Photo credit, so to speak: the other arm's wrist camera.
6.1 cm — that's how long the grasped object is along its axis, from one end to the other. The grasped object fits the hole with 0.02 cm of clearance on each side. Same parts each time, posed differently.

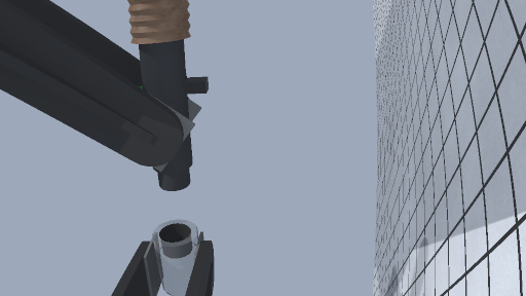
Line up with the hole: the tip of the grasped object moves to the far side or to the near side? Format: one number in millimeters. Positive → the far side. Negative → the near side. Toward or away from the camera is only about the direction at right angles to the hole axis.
-3
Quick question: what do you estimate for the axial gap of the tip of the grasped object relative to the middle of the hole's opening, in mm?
17 mm

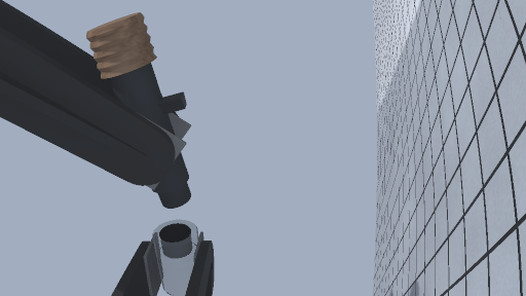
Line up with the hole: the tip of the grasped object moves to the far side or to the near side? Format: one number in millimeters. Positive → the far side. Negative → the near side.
-3
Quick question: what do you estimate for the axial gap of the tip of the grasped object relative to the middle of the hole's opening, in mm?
11 mm

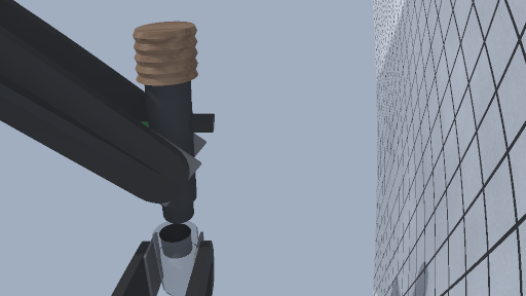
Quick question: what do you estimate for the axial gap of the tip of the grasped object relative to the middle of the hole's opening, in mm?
7 mm

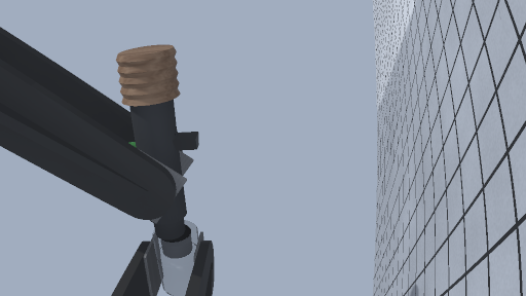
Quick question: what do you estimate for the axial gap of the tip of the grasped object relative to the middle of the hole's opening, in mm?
0 mm

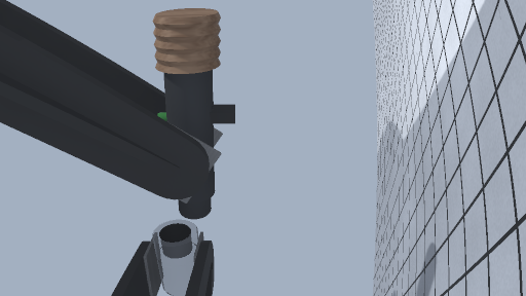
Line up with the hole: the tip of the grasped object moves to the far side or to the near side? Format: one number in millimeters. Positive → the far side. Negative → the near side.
+5
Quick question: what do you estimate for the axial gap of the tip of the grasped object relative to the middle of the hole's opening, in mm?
11 mm

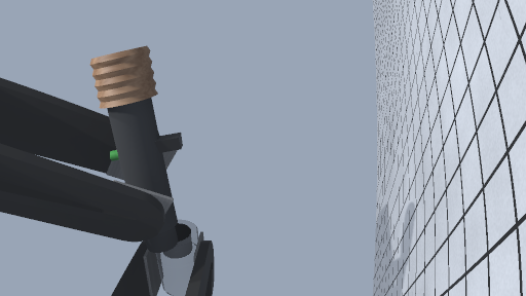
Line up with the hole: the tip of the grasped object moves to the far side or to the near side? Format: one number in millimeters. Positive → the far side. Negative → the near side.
+9
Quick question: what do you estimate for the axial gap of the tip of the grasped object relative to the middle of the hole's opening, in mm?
2 mm

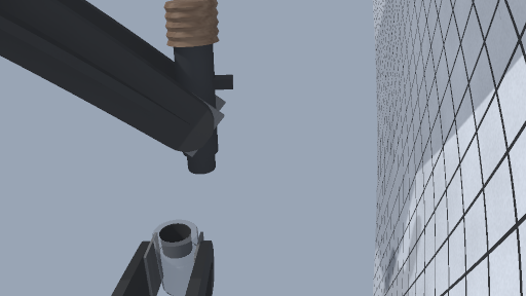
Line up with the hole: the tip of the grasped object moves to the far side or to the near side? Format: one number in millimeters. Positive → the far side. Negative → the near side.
-22
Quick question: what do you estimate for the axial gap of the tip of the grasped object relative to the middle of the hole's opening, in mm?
12 mm

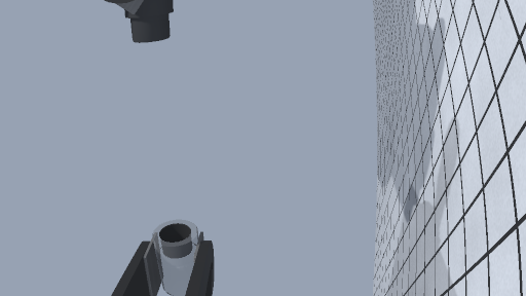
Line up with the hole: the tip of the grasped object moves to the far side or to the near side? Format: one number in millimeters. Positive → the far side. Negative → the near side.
0
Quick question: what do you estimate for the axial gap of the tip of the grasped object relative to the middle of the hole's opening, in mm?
64 mm
